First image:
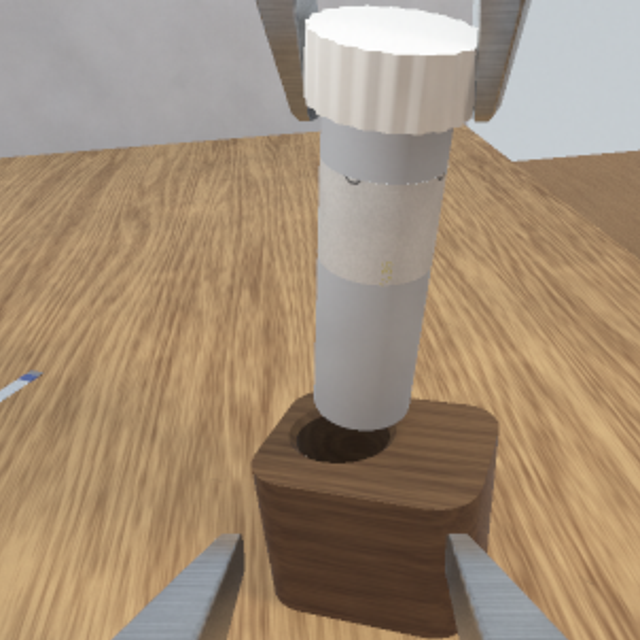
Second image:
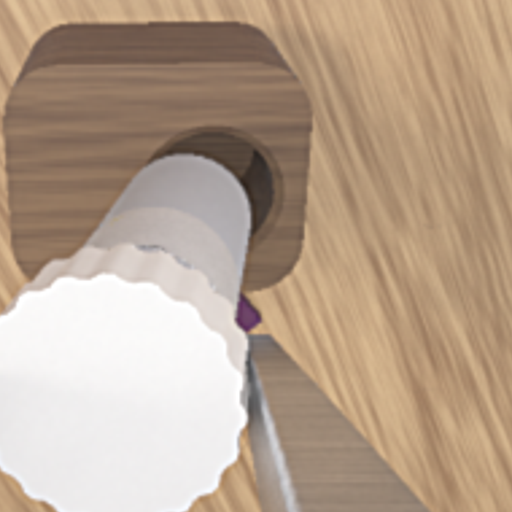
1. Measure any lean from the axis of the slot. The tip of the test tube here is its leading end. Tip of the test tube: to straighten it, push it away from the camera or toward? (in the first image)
Toward

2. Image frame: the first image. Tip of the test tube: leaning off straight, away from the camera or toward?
Away

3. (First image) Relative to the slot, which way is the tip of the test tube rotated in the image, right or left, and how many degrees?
Left, 7 degrees

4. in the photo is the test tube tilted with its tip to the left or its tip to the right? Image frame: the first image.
left

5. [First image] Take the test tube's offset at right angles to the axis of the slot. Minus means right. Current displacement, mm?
-6.3 mm

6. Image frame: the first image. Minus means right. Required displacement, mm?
6.3 mm

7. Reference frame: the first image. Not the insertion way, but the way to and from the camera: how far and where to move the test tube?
1.3 mm farther from the camera

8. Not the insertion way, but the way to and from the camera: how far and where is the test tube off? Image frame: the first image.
1.3 mm too close to the camera

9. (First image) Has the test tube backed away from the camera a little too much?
No
